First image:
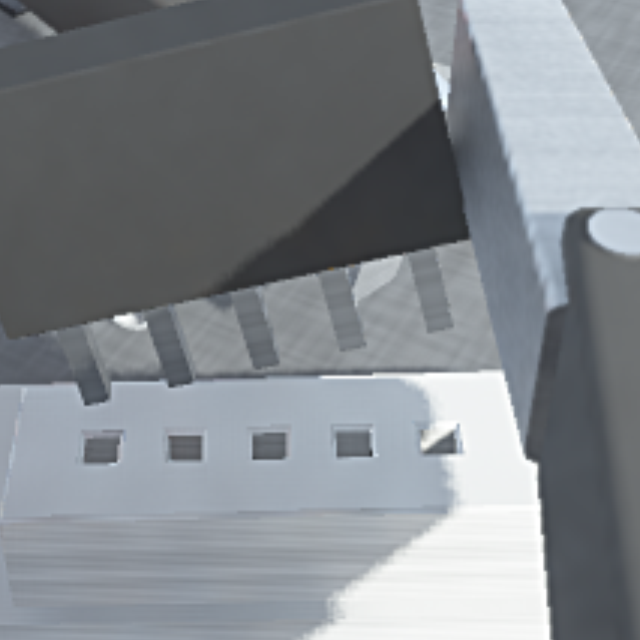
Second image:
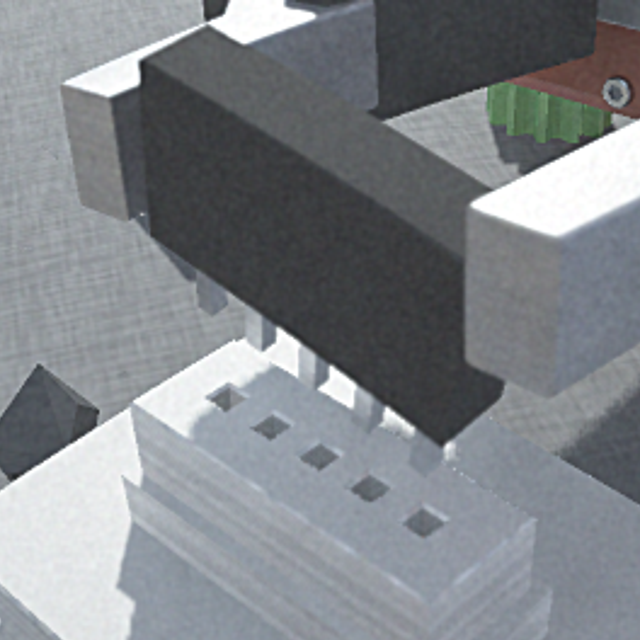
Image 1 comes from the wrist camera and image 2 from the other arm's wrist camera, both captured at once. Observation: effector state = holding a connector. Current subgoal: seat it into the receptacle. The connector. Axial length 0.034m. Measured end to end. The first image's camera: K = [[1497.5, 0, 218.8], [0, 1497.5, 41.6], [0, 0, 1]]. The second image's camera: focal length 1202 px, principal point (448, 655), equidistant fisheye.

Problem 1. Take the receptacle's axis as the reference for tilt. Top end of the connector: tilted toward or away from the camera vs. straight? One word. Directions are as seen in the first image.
away
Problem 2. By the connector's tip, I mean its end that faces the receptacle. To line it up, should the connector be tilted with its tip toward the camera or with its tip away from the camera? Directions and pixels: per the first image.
Tilt it 6° with its tip away from the camera.
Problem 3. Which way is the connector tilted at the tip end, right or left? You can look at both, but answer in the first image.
Right
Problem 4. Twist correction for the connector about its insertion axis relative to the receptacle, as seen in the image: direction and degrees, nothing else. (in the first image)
clockwise 2°
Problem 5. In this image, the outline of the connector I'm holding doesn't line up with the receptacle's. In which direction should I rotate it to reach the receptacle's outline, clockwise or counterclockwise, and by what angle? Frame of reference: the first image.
Clockwise, 2°.
